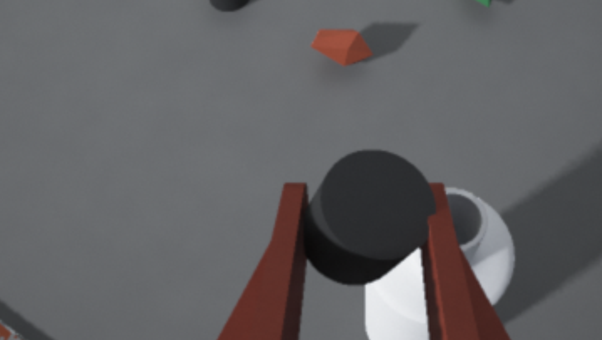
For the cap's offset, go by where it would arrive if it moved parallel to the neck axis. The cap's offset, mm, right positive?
-16.7 mm

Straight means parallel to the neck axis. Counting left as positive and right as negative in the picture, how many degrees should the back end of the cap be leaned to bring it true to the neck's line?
16°

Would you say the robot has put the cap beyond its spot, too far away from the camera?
No
